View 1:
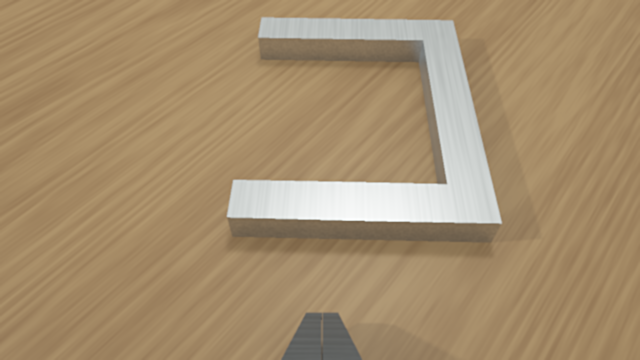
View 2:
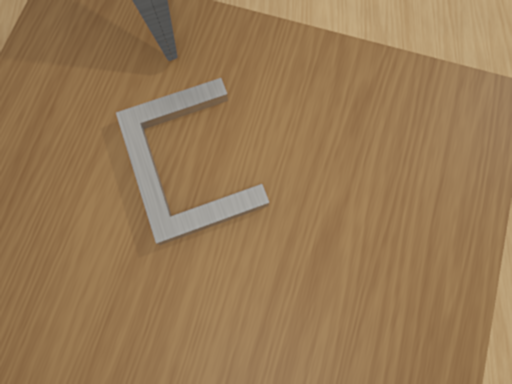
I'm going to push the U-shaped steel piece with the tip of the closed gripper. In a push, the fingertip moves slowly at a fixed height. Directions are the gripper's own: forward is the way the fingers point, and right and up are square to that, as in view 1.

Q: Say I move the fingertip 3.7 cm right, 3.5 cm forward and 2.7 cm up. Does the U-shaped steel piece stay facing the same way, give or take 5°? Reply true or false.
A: false
